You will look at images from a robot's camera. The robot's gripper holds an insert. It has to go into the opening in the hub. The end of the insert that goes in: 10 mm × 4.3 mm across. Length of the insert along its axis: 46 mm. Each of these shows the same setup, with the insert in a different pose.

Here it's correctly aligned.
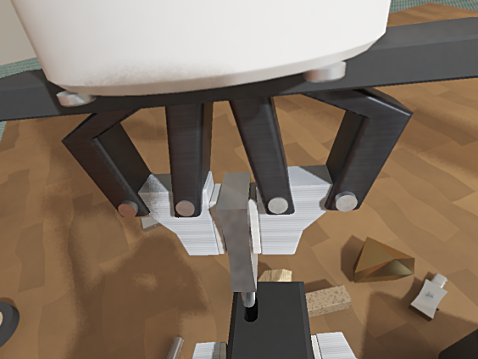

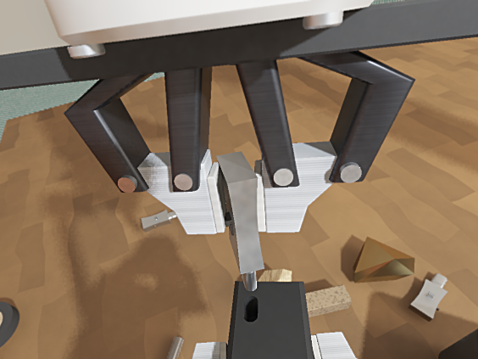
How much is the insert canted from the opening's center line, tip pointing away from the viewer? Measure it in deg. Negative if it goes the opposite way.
-2.0
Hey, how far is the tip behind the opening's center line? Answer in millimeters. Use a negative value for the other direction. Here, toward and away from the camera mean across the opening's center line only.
3

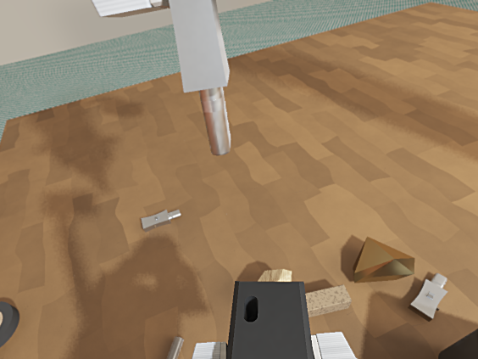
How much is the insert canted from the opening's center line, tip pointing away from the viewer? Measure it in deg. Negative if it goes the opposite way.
-2.8
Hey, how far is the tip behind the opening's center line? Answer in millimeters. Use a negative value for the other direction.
-3

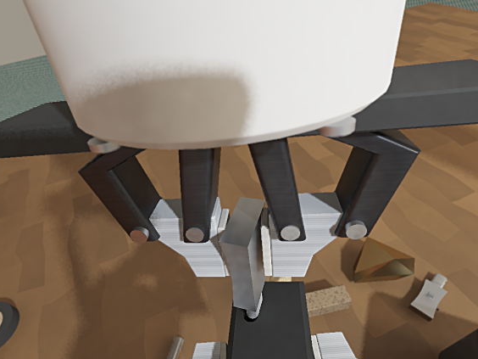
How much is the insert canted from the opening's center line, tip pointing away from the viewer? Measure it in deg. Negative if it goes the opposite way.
5.3
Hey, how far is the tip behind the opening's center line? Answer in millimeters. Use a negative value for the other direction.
0

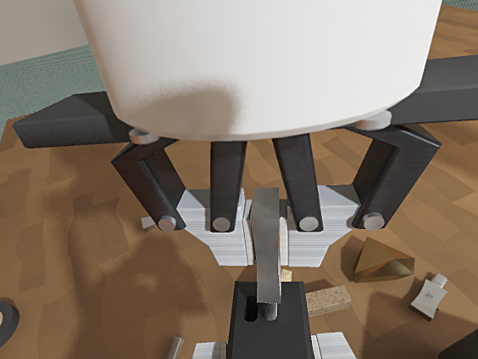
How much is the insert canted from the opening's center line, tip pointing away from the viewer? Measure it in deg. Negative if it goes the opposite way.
-5.8
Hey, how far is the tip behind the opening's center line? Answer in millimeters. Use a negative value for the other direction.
-1

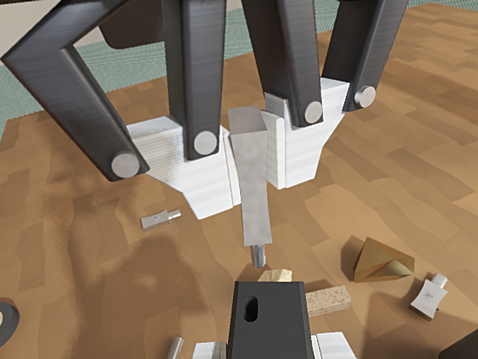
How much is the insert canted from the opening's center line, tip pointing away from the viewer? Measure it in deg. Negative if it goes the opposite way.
0.3
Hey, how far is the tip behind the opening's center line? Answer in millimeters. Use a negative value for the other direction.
2

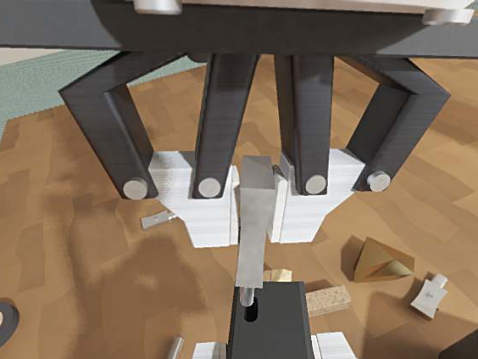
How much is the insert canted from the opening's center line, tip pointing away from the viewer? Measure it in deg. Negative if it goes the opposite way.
-1.7
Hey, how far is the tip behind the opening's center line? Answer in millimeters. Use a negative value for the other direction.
-4

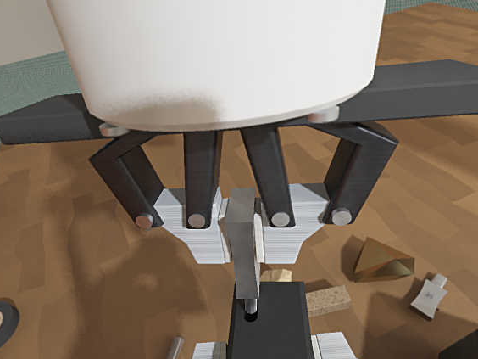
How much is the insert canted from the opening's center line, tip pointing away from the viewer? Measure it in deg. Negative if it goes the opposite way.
-1.9
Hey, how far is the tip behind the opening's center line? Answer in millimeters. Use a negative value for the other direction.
2
